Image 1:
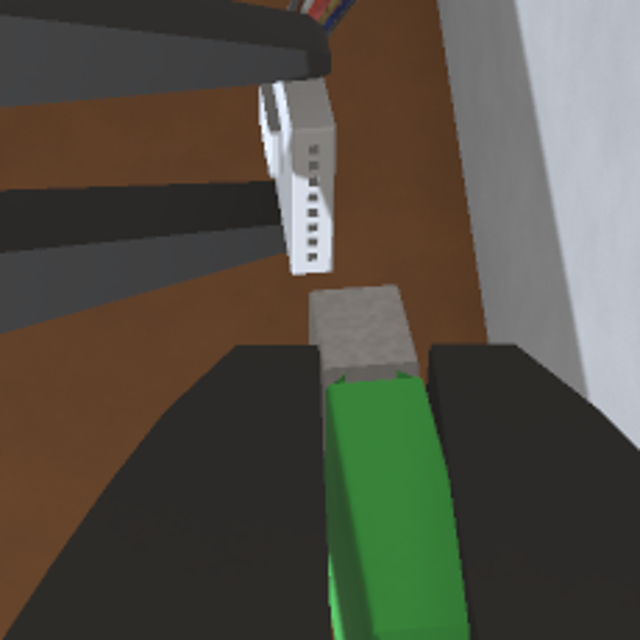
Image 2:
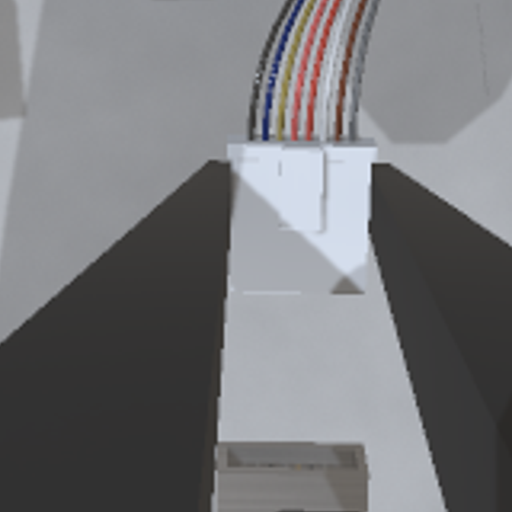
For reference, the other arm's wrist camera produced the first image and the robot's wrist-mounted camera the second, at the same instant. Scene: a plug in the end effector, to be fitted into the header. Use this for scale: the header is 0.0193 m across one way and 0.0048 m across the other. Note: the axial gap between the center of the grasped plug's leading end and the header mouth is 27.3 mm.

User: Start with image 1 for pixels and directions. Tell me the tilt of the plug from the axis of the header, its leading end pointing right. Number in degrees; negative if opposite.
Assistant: 0
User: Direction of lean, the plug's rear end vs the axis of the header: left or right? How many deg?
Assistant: 0 degrees
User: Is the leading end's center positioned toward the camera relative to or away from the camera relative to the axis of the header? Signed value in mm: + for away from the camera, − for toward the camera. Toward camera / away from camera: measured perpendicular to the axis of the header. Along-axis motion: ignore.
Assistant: 0.0
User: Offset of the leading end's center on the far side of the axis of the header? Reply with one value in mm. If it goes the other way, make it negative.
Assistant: 0.0
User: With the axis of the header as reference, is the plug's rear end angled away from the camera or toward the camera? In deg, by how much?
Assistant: 0 degrees
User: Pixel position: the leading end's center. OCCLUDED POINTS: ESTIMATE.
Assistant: (313, 204)
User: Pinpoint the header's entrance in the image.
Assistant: (350, 382)
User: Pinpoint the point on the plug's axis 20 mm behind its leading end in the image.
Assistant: (292, 104)
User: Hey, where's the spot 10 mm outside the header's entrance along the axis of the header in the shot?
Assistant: (335, 311)
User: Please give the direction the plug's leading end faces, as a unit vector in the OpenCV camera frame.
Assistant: [0.10, 0.61, -0.78]
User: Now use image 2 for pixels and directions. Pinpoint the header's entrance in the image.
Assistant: (291, 457)
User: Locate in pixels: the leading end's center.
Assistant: (296, 286)
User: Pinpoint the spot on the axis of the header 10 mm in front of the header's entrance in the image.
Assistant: (293, 396)
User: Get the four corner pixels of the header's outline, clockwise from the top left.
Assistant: (227, 446), (354, 449), (358, 469), (226, 466)
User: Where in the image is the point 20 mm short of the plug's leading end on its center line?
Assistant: (301, 152)
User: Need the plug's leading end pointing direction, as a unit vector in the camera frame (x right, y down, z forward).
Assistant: [-0.02, 0.98, 0.20]
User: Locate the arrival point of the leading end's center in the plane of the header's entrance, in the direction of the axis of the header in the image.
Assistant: (291, 457)
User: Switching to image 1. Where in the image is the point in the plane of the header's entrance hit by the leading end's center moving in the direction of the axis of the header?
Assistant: (350, 382)
